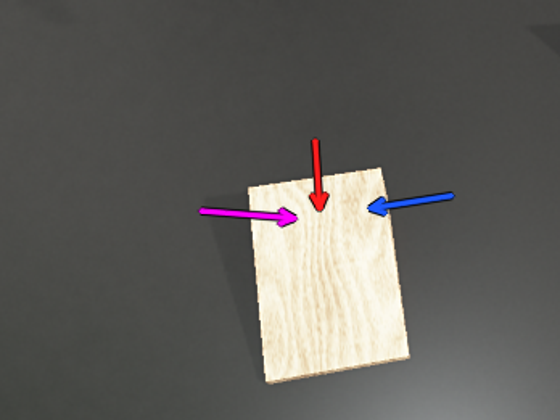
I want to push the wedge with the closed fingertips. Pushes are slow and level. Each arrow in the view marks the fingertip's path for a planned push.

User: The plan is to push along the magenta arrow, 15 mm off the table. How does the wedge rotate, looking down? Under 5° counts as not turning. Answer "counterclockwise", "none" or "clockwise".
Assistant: clockwise
